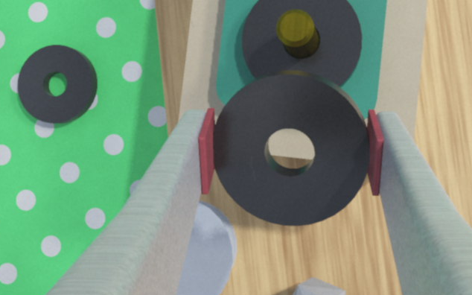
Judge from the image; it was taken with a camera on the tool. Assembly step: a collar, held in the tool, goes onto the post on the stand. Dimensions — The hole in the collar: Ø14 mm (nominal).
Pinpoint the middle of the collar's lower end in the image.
[292, 145]

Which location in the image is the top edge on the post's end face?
[294, 12]

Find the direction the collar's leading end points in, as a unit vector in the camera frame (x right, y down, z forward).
[0.12, -0.25, 0.96]

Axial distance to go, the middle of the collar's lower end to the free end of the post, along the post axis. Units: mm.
Can't tell exactly when looking along the axis: roughly 4 to 24 mm. A look from the side would settle it.

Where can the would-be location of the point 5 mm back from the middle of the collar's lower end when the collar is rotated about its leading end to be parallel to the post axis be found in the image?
[290, 145]

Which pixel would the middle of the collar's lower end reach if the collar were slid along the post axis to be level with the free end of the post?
[299, 145]

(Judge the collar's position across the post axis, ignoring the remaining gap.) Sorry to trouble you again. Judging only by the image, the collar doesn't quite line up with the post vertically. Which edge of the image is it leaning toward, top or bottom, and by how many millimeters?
Bottom, 38.8 mm

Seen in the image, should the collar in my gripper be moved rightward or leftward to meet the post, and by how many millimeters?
Leftward, 1.5 mm

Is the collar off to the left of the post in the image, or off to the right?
It's off to the right.

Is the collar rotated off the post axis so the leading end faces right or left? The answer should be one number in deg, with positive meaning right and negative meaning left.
1

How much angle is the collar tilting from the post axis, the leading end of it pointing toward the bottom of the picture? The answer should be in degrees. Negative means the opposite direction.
-18

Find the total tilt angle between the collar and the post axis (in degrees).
18
